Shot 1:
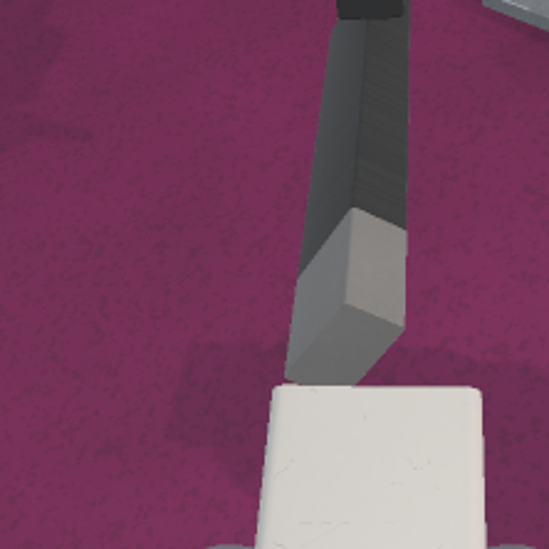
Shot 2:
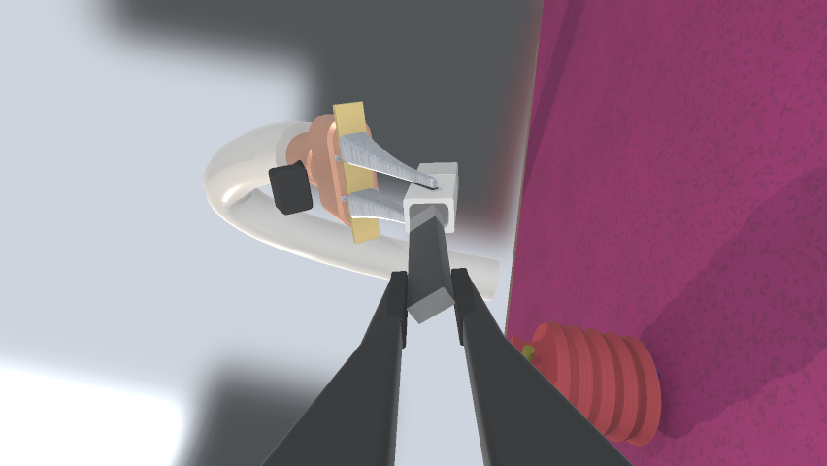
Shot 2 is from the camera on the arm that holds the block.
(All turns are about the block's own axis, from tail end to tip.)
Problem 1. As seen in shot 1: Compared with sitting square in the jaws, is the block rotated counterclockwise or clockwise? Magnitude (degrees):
Clockwise, 31 deg
